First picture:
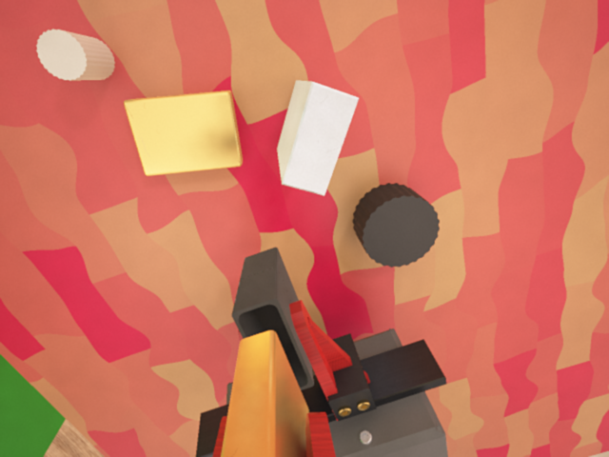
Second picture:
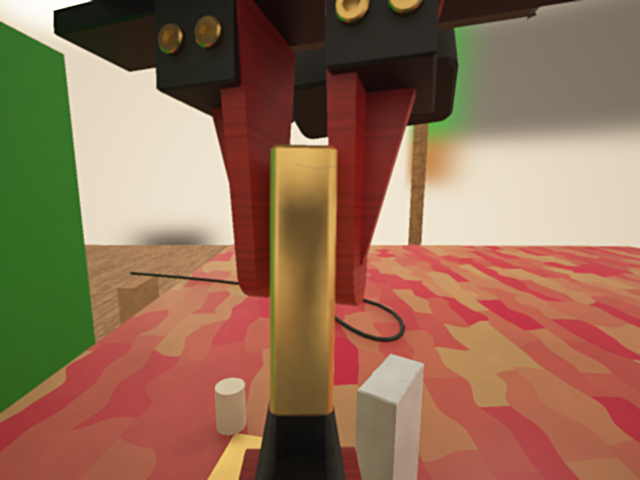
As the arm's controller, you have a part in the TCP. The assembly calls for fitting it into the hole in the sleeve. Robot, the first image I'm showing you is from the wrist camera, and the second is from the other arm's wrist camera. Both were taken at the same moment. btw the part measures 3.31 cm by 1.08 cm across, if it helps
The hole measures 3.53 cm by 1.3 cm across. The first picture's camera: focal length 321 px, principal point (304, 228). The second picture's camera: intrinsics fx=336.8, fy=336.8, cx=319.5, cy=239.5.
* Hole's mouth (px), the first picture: (275, 351)
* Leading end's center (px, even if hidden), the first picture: (275, 376)
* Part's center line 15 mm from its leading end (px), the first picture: (275, 422)
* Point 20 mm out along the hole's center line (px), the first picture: (274, 402)
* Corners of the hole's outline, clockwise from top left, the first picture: (235, 315), (274, 302), (310, 384), (275, 395)
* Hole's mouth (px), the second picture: (300, 422)
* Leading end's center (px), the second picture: (303, 372)
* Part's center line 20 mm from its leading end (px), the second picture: (304, 280)
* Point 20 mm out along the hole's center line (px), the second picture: (301, 331)
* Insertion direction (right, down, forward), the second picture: [-0.01, 1.00, 0.06]
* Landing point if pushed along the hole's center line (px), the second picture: (302, 422)
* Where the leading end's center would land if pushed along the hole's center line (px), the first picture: (276, 351)
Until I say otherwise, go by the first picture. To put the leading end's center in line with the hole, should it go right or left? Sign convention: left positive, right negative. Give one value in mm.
0
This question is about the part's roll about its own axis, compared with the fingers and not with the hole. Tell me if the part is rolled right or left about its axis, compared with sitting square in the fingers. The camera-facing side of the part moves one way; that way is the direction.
Left
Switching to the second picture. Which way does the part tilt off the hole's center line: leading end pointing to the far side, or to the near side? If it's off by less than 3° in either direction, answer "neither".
neither
